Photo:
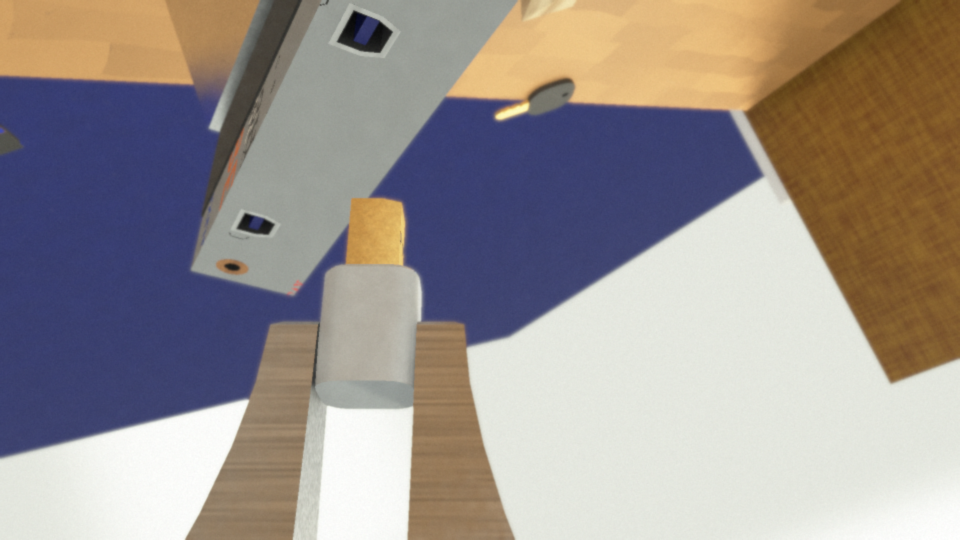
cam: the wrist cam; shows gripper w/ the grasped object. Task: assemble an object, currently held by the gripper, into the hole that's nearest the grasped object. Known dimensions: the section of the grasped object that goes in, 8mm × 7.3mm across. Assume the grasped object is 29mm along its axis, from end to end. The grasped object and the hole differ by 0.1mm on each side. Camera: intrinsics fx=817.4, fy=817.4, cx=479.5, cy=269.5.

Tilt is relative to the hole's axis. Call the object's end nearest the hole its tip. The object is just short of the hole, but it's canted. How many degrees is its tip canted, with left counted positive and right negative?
+2°
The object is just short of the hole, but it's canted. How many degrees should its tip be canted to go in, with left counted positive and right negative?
-2°
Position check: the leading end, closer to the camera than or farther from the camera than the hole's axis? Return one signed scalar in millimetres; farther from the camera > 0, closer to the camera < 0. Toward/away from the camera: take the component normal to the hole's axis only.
1
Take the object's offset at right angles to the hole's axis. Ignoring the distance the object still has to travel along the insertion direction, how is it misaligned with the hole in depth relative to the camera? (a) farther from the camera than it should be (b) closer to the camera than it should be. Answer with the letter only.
a
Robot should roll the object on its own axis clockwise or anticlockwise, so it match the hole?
clockwise
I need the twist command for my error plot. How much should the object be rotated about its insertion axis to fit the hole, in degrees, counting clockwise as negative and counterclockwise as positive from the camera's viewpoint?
-28°
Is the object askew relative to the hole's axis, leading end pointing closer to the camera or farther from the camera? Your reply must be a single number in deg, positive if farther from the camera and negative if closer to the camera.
-1
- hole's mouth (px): (365, 34)
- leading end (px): (379, 211)
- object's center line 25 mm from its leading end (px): (368, 367)
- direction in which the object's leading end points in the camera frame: [0.00, -0.89, 0.47]
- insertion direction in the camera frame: [0.02, -0.87, 0.49]
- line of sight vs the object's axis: 58°
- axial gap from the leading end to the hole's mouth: 34 mm
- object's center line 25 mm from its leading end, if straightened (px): (364, 365)
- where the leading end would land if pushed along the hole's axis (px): (396, 43)
